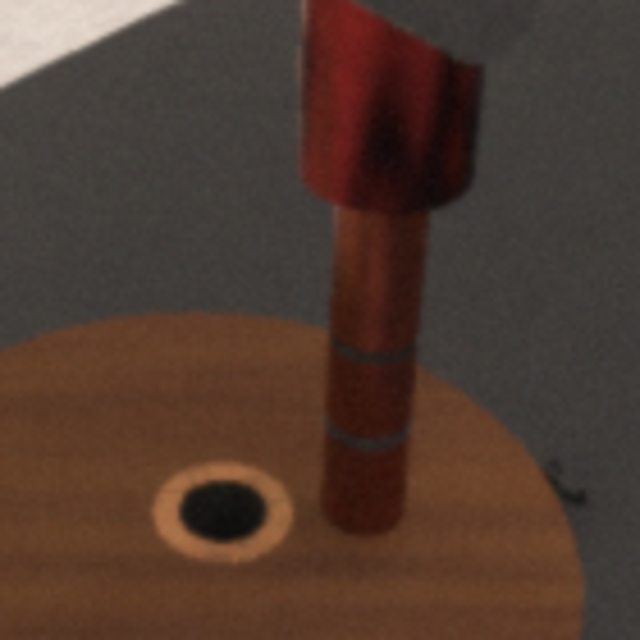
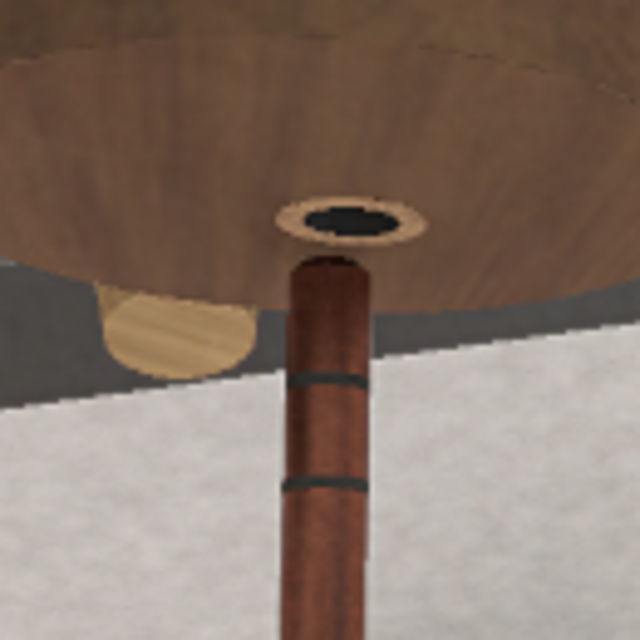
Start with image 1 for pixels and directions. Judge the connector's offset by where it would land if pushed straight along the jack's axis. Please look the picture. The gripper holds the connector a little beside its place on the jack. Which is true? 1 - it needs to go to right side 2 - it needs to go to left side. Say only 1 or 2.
2
